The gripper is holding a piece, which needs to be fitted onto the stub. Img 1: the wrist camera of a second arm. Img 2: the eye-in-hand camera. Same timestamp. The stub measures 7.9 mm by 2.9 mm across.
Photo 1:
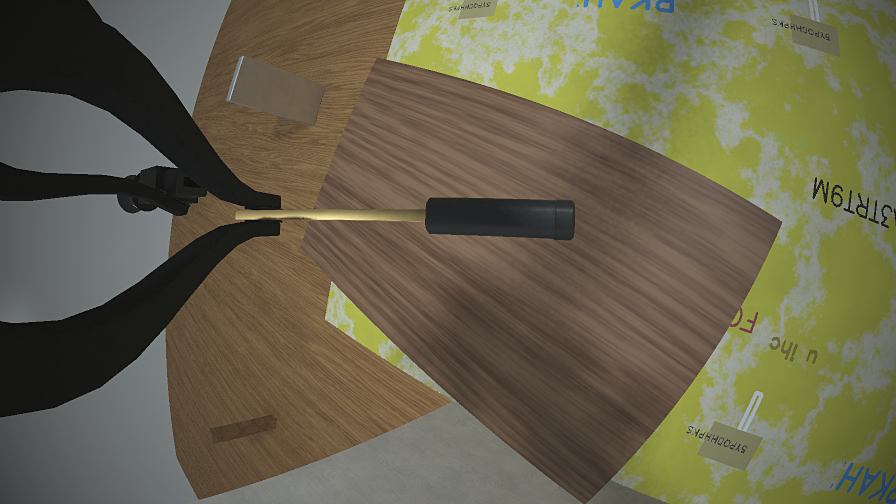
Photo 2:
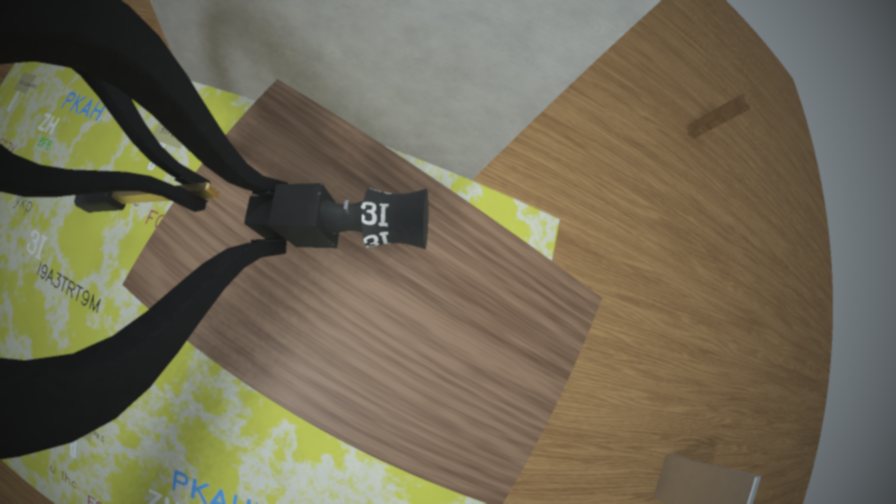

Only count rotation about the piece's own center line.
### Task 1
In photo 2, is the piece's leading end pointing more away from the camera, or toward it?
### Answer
Away
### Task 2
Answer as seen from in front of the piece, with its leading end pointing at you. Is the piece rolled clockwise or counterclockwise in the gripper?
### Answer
Counterclockwise
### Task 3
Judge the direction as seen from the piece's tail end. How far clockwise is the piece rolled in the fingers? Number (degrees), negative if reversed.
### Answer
19.7
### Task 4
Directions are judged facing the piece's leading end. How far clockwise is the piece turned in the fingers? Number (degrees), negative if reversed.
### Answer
-19.7
